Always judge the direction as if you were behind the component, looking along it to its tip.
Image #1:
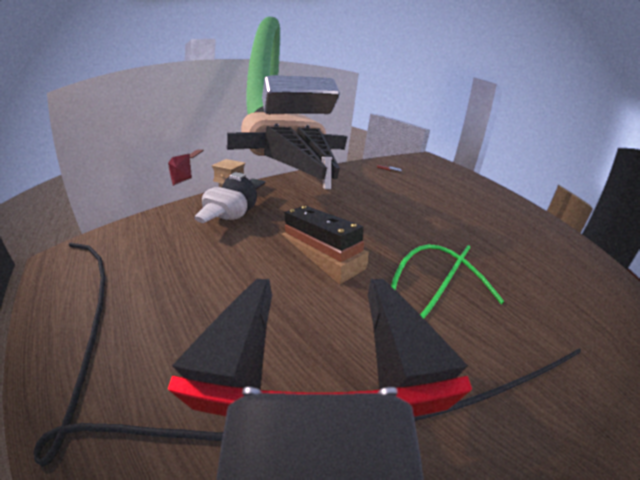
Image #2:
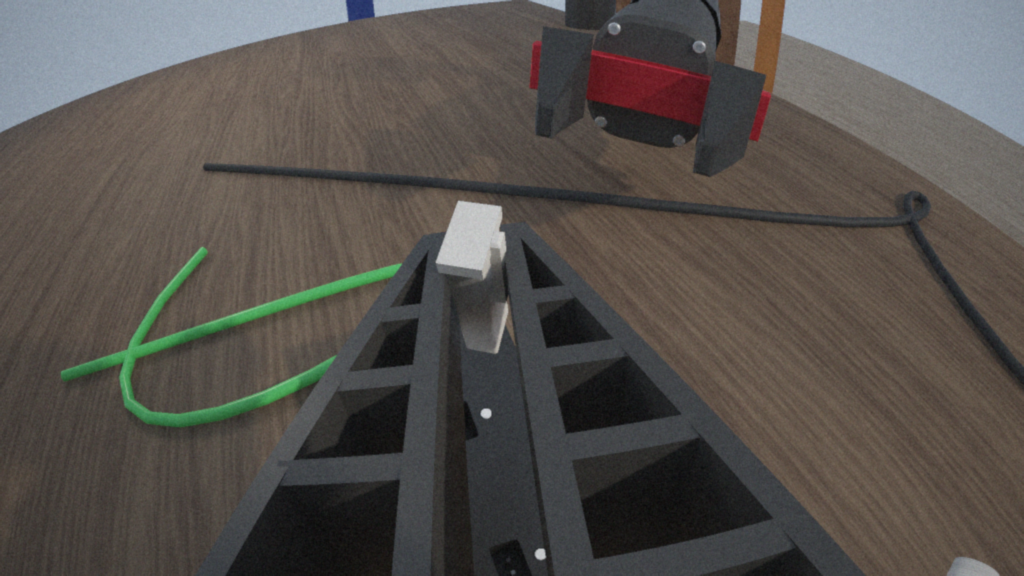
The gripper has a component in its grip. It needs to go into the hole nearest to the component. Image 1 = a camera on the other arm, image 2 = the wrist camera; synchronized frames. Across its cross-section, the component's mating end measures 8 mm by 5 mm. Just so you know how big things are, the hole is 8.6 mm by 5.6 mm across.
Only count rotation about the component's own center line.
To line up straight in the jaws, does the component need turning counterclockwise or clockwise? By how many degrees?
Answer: 19° counterclockwise

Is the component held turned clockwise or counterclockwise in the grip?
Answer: Clockwise
